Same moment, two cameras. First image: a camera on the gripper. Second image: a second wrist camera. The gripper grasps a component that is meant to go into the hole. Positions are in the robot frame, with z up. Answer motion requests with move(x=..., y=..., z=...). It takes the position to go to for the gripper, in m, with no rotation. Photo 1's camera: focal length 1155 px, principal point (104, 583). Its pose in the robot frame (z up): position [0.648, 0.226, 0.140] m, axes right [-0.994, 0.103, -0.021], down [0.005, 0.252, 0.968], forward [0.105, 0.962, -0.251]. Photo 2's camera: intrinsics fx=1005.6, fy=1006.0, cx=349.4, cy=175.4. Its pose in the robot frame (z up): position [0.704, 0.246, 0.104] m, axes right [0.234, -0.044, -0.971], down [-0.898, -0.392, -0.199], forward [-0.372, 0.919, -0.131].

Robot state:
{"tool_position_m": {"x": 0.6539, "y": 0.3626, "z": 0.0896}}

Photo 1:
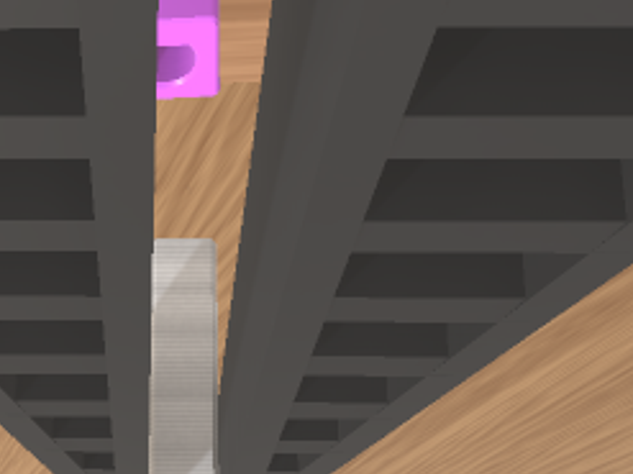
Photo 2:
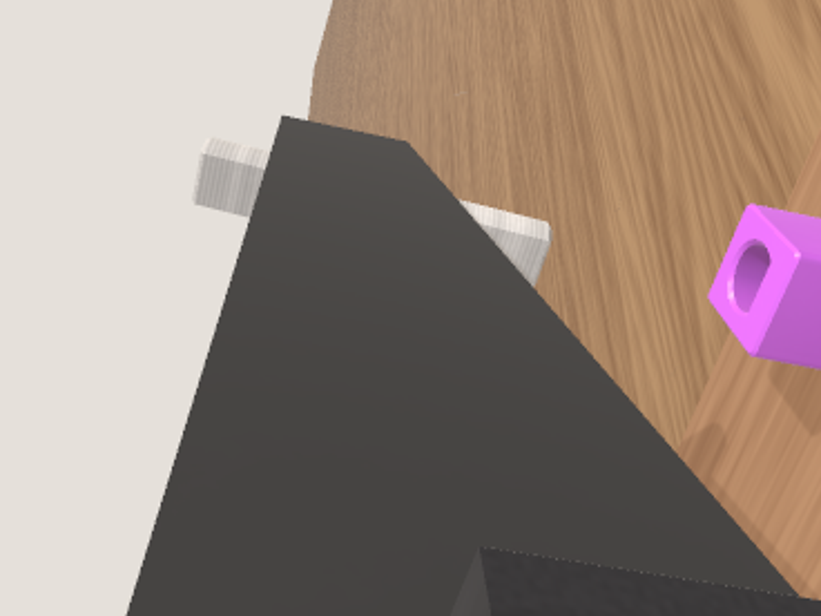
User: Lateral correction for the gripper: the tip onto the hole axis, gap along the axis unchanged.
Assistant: move(x=0.6567, y=0.3625, z=0.0896)
